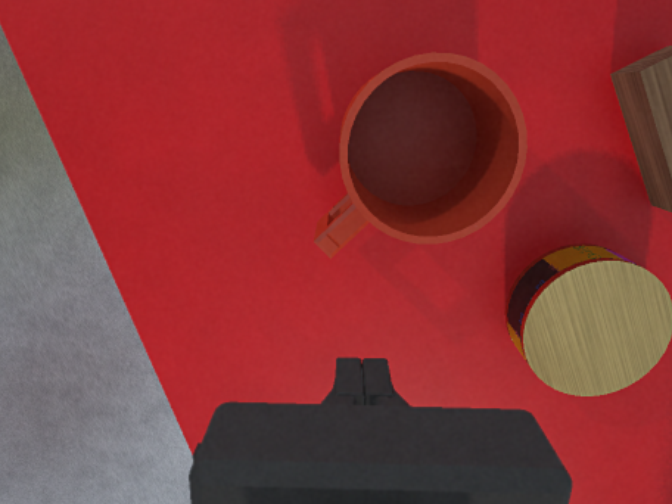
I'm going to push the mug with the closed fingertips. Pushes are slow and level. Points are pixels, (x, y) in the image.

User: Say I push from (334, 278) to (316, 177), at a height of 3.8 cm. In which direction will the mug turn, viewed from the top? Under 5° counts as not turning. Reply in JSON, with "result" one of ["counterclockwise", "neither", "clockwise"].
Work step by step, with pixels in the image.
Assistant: In the image, it goes mostly up.
The center of mass is at (409, 153).
The push's line passes left of the center of mass.
Pushing up, left of the center of mass, turns it clockwise.
Answer: {"result": "clockwise"}
